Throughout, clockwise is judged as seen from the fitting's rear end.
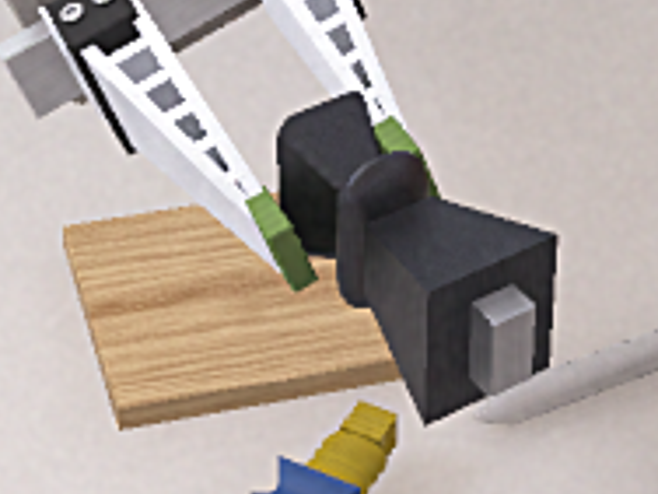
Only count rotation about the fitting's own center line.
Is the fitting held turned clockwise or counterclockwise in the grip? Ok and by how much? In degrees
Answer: Counterclockwise, 20°
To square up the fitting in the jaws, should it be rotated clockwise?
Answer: Yes
